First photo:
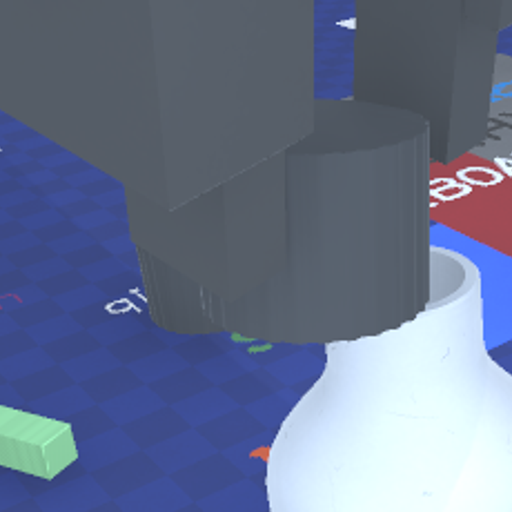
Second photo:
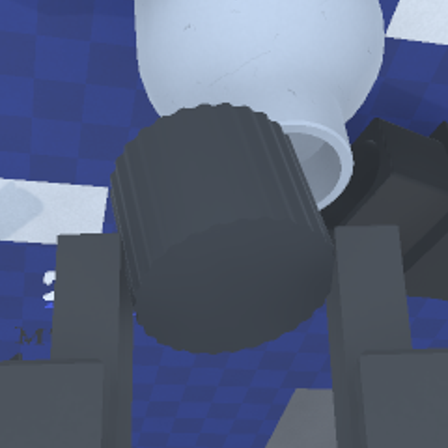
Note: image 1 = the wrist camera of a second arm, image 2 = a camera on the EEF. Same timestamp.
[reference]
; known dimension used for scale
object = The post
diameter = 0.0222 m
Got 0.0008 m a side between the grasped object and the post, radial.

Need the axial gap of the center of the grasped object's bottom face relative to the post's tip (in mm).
2.0 mm
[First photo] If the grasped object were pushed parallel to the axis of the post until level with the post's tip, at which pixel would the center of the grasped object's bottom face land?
(318, 311)
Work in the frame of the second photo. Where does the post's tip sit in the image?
(284, 176)
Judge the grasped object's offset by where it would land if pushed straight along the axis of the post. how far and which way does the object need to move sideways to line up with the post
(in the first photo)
11.2 mm right
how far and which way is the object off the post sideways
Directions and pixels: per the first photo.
11.2 mm left
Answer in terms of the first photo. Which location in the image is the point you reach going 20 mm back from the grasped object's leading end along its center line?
(310, 147)
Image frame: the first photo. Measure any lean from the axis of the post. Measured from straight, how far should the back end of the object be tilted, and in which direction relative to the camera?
5.7°, toward the camera
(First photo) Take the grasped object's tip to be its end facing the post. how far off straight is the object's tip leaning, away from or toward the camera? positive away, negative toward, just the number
-5.7°
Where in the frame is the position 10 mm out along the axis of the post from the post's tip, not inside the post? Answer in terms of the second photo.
(293, 222)
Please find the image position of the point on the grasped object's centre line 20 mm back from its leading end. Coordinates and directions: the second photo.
(232, 275)
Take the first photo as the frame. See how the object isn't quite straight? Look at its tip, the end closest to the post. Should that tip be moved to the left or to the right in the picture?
Right
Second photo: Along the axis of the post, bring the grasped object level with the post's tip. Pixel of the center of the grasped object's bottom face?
(202, 170)
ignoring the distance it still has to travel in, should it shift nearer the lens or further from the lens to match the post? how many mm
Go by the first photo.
further from the lens, 7.2 mm
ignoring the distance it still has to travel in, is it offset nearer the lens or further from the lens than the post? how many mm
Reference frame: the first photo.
nearer the lens, 7.2 mm
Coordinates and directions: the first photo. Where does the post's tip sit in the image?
(399, 278)
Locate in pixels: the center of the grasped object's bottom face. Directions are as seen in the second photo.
(203, 179)
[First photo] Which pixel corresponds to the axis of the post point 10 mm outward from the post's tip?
(393, 211)
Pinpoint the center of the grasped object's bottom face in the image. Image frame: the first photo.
(316, 298)
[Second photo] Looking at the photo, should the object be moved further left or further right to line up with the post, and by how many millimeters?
Further right, 12.7 mm
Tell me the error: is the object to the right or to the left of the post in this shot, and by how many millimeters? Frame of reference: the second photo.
To the left, 12.7 millimeters
